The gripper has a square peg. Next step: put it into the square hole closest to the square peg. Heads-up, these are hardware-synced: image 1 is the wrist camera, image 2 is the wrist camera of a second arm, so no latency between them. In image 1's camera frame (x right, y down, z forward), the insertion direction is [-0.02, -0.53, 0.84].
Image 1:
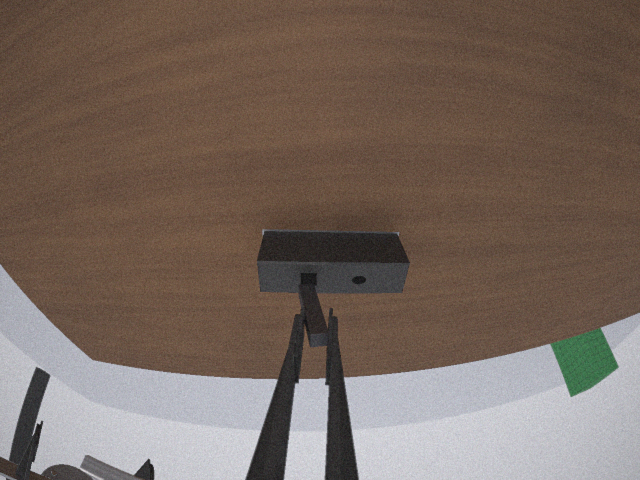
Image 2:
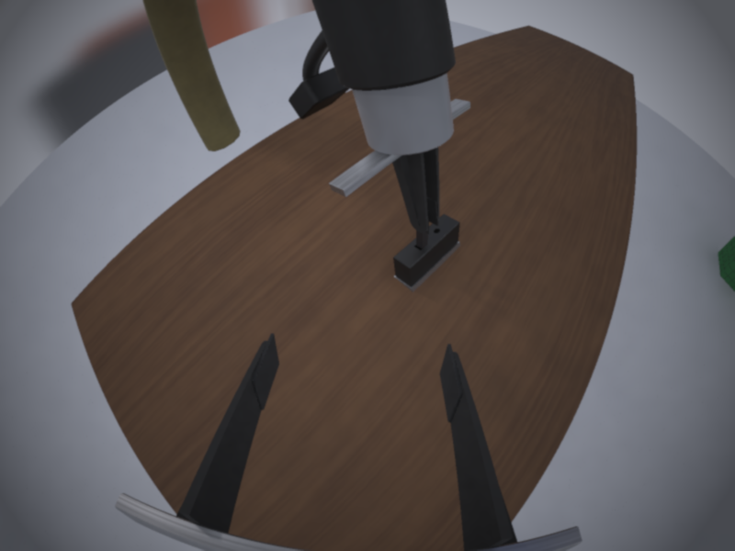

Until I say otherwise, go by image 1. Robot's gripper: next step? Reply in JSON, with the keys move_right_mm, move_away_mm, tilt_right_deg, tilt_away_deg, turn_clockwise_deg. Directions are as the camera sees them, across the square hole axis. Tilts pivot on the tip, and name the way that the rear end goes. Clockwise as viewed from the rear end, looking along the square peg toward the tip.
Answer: {"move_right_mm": 1.2, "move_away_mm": -3.1, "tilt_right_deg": -9, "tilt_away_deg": 6, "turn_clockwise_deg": -1}
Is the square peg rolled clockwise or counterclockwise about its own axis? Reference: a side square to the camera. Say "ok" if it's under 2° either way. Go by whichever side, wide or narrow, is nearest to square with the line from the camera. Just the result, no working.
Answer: Clockwise
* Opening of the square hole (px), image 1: (308, 279)
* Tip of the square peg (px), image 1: (306, 289)
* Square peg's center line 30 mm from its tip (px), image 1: (317, 332)
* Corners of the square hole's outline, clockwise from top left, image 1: (300, 273), (316, 273), (316, 285), (300, 285)
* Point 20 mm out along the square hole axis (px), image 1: (308, 308)
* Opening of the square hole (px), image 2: (420, 245)
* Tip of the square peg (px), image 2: (421, 245)
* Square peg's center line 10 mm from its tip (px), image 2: (422, 235)
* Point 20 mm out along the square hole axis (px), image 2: (419, 229)
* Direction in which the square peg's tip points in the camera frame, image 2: [0.10, 0.76, 0.65]
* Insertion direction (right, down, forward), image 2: [0.15, 0.62, 0.77]
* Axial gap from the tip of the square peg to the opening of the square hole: 4.0 mm
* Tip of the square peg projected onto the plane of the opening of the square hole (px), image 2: (421, 248)
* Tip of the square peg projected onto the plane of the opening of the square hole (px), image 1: (306, 284)
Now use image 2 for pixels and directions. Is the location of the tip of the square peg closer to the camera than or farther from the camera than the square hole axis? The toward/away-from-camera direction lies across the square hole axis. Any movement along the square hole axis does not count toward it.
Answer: Closer
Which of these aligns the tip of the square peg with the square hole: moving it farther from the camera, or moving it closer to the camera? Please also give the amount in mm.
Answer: Farther, 2.9 mm
